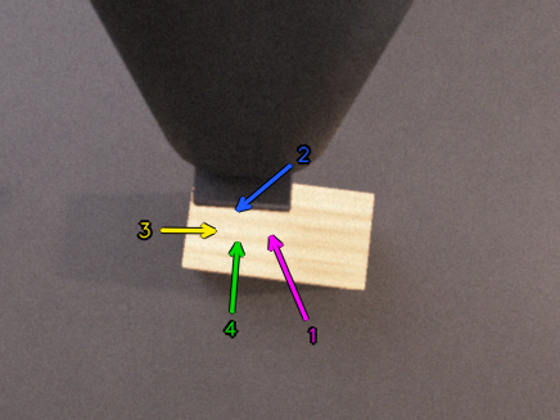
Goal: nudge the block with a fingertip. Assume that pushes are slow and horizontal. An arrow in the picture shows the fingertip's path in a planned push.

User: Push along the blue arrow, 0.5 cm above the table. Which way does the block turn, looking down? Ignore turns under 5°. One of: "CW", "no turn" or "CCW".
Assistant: CCW
